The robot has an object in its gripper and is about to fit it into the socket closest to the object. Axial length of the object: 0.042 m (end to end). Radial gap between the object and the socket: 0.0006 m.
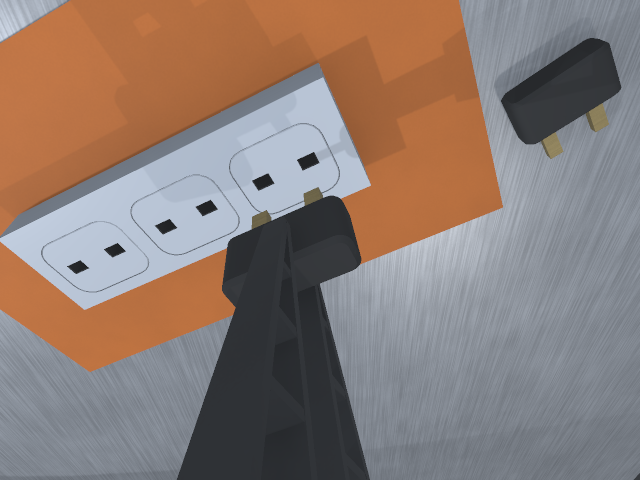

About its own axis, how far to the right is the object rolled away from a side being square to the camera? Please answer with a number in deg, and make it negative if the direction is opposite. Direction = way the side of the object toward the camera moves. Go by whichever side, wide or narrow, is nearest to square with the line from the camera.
-24.6
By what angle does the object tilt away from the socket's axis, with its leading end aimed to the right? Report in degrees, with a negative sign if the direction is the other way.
-0.2
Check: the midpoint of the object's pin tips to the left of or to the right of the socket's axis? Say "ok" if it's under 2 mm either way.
ok
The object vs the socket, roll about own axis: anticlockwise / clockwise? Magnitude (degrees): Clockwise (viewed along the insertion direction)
0.0°
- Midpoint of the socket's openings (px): (285, 171)
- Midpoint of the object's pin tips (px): (287, 205)
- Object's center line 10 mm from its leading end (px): (288, 219)
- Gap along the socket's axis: 26.7 mm
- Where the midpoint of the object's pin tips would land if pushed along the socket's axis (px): (285, 171)
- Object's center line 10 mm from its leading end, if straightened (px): (287, 219)
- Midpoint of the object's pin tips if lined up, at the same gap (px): (287, 205)
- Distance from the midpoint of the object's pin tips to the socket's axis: 0.1 mm
